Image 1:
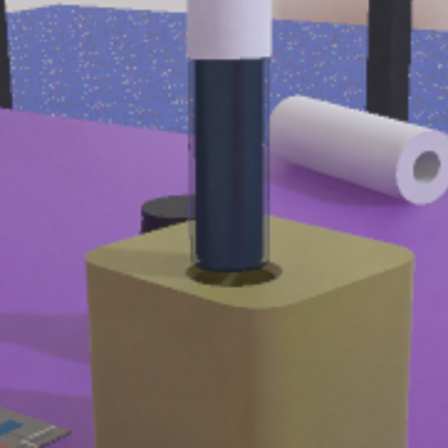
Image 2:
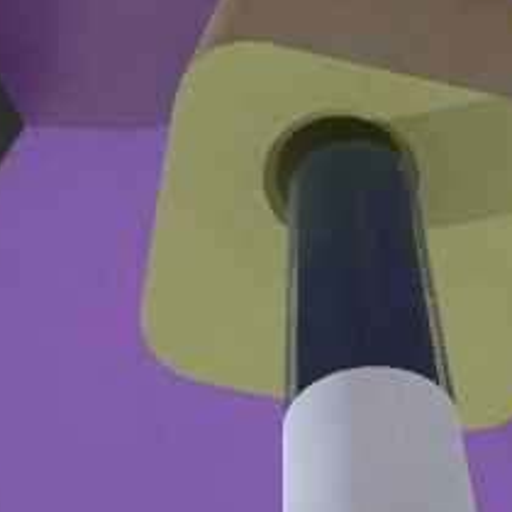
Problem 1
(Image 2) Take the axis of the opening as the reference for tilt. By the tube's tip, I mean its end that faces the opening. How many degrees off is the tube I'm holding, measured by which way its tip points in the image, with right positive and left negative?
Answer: -3°

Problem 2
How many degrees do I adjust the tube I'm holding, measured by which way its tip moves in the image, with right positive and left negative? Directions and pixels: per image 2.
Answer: 3°

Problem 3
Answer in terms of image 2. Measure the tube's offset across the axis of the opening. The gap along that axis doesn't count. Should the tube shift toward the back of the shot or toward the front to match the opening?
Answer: Toward the front

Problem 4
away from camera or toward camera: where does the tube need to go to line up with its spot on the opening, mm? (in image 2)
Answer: toward camera, 1.0 mm

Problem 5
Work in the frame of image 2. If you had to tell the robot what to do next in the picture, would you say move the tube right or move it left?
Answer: I'd say move it left.

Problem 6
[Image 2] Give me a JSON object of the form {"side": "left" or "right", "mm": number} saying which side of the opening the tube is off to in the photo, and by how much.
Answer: {"side": "right", "mm": 1.8}

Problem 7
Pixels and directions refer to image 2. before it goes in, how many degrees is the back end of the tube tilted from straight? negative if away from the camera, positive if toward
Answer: -5°

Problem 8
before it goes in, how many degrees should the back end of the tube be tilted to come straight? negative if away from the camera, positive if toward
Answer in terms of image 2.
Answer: +5°
